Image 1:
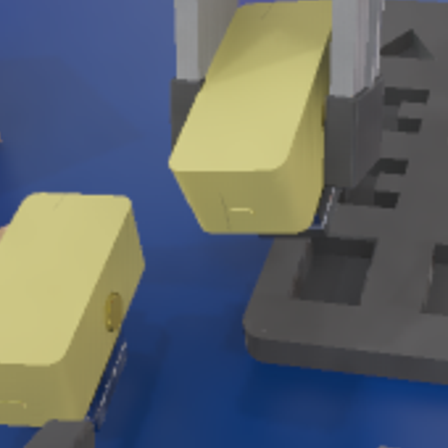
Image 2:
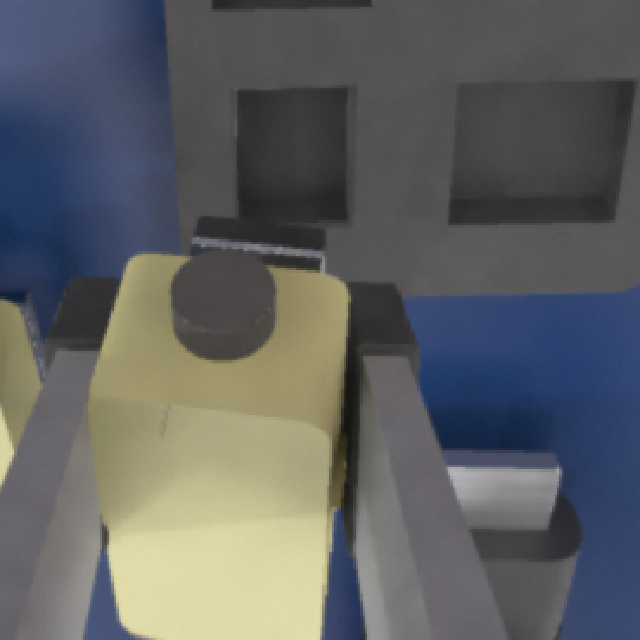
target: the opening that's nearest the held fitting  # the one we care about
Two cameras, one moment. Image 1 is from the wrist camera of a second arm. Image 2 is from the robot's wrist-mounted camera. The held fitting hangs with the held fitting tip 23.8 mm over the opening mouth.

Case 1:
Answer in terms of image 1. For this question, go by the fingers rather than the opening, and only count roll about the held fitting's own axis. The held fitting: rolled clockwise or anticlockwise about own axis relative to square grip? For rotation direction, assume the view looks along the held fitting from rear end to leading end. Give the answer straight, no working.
Anticlockwise

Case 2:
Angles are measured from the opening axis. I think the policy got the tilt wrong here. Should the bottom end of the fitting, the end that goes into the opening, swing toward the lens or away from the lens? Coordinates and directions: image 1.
toward

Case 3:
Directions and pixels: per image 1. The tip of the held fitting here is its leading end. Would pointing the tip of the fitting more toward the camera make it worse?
No

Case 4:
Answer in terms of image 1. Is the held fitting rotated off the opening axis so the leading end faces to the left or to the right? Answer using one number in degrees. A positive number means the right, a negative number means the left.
12

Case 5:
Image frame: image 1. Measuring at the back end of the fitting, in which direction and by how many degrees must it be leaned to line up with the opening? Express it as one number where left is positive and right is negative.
-12°

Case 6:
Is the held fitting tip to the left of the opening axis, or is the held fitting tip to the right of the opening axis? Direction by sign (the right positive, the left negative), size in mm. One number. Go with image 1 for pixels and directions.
-5.8

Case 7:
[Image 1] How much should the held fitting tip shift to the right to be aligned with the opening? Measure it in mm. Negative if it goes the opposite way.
5.8

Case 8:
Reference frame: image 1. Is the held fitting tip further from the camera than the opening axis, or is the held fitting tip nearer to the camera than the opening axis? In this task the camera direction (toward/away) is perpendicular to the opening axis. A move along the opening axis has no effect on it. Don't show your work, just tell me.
Nearer

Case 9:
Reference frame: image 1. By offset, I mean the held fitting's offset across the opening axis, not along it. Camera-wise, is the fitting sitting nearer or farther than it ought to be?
nearer
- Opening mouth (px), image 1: [334, 267]
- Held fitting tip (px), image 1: [306, 201]
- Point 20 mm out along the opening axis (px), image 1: [330, 207]
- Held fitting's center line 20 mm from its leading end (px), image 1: [283, 143]
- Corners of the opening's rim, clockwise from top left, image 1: [312, 233], [376, 239], [357, 304], [289, 296]
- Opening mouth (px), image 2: [293, 160]
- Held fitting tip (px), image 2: [263, 278]
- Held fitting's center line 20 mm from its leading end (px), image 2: [240, 400]
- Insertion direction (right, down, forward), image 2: [-0.01, -0.51, 0.86]
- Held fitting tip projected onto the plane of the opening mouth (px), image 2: [262, 179]
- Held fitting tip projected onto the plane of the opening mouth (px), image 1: [312, 274]

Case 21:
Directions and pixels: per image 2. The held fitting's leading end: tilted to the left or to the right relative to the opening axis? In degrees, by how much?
9° right

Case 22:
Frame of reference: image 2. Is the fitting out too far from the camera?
Yes
